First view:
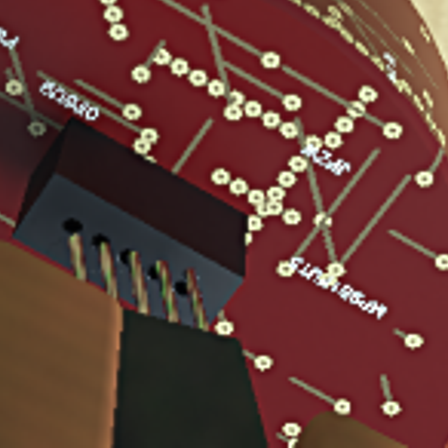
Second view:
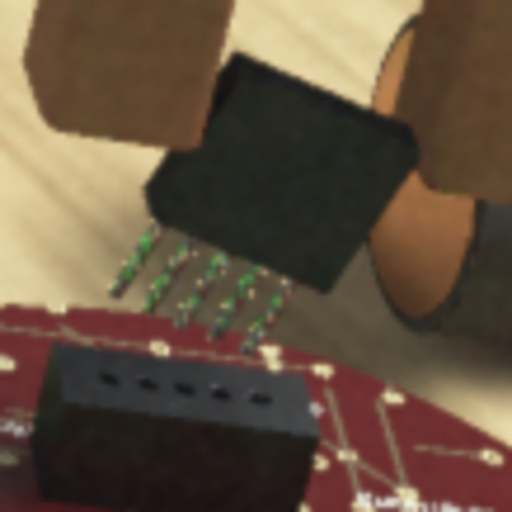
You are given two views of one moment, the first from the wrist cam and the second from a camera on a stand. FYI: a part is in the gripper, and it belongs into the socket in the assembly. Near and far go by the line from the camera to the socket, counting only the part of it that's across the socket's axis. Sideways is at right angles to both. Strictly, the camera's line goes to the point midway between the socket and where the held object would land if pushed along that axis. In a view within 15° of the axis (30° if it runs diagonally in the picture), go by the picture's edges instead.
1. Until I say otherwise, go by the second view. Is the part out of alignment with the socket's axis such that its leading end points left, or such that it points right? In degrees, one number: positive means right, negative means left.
-17
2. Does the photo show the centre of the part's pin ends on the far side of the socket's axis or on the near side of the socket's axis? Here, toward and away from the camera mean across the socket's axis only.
Far side
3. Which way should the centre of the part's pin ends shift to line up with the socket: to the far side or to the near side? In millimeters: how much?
Near side, 2.5 mm
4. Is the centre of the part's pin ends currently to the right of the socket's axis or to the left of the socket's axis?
Left
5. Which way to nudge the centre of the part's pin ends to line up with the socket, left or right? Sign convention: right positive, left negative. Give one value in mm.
1.4
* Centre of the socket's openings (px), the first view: [127, 258]
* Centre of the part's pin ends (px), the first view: [133, 256]
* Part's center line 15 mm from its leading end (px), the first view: [166, 425]
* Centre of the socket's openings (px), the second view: [185, 388]
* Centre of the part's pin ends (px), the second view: [179, 324]
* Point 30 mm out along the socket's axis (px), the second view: [281, 6]
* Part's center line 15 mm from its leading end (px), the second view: [293, 154]
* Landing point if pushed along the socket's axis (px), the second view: [169, 363]
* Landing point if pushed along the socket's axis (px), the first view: [137, 229]
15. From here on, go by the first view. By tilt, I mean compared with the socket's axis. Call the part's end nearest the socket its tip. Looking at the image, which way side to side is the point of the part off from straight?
Left
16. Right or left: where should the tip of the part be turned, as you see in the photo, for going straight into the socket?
right
